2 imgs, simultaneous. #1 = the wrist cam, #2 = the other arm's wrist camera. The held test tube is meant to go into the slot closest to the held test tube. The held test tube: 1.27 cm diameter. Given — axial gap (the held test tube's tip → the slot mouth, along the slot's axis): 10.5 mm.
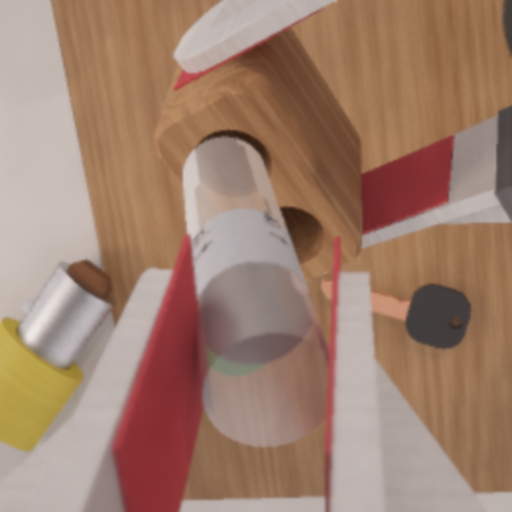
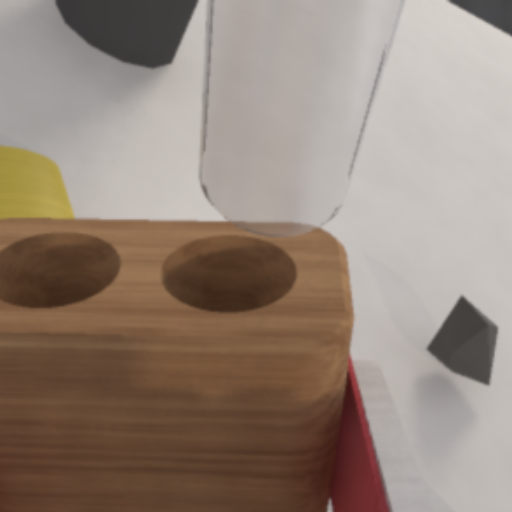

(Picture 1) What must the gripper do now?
Tilt the held test tube's rear end 8 degrees to the left and 16 degrees away from the viewer, pivoting on its leading end. Move the held test tube 1 mm to the right and 5 mm away from the viewer. Then push it straight in.
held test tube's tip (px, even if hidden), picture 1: [224, 175]
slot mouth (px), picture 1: [232, 164]
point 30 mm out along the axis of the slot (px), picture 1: [208, 281]
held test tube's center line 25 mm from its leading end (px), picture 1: [238, 241]
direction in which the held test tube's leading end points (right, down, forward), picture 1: [-0.19, -0.48, 0.86]
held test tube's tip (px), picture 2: [273, 184]
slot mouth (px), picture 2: [228, 271]
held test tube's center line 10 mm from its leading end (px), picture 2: [290, 83]
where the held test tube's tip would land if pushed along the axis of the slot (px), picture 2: [269, 288]
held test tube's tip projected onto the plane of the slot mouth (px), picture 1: [232, 139]
